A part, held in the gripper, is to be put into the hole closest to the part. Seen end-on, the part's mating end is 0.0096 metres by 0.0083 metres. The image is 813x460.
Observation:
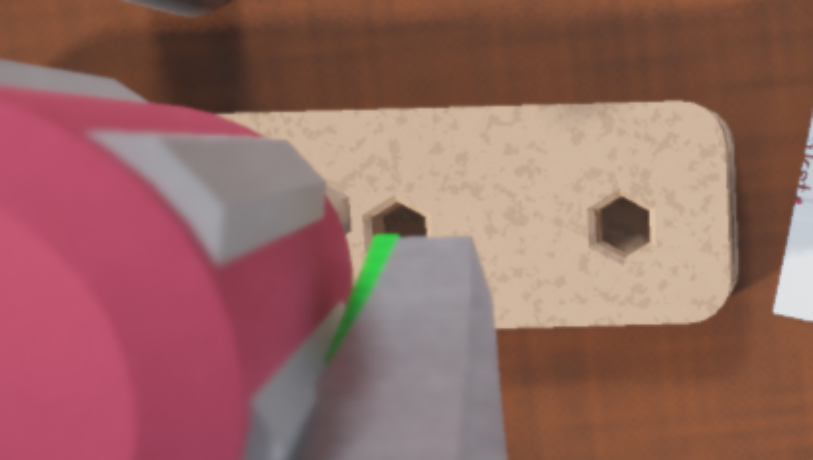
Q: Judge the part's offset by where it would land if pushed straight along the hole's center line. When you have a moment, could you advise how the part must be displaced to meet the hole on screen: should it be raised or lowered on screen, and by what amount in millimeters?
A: Lowered, 4.4 mm
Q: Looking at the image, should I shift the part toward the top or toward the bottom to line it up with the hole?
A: Shift it toward the bottom of the image.
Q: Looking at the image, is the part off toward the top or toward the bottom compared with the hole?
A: It's off toward the top of the image.
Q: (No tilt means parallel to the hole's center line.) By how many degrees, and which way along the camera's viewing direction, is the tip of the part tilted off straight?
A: 16.6° away from the camera
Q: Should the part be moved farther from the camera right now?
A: No
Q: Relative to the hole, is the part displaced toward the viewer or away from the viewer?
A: Away from the viewer
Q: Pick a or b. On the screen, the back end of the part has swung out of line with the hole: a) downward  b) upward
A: a
